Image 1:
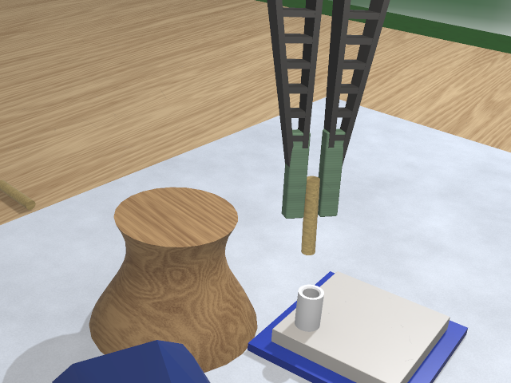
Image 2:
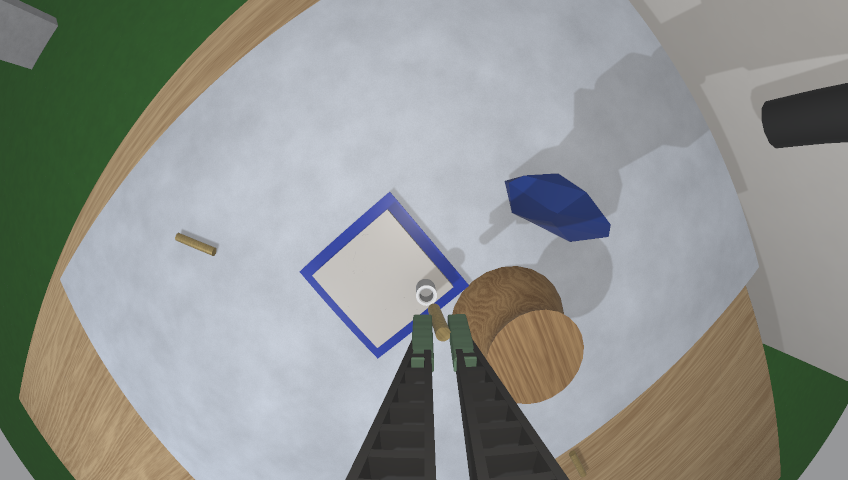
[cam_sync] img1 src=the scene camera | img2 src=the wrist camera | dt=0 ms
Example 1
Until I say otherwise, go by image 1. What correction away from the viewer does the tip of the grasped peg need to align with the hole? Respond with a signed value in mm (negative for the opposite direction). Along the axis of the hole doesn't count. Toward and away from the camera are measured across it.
-0.6

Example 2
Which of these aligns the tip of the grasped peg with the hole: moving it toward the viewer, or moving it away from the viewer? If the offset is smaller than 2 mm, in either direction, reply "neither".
neither

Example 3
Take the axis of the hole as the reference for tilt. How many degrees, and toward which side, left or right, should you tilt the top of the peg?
3 degrees, right

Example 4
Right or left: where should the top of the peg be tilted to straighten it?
right

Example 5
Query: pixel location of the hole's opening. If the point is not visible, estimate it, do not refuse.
x=311, y=292

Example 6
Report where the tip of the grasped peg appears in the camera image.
x=308, y=251

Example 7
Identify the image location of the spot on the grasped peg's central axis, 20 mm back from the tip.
x=310, y=215

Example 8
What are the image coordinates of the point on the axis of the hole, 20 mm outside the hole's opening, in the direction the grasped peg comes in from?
x=315, y=257

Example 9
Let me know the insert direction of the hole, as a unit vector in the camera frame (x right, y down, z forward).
[-0.07, 0.89, 0.45]

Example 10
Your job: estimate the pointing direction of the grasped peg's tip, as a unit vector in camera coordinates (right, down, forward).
[-0.02, 0.89, 0.46]

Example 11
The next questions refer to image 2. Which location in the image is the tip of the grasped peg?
x=433, y=309

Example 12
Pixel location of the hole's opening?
x=426, y=295

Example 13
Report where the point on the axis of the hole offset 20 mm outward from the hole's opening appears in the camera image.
x=427, y=304

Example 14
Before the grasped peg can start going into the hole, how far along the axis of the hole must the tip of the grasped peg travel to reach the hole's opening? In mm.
22.7 mm

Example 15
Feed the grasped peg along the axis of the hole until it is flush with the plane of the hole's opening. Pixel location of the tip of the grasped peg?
x=431, y=298

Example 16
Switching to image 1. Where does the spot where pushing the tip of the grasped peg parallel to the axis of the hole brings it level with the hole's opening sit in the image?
x=303, y=290
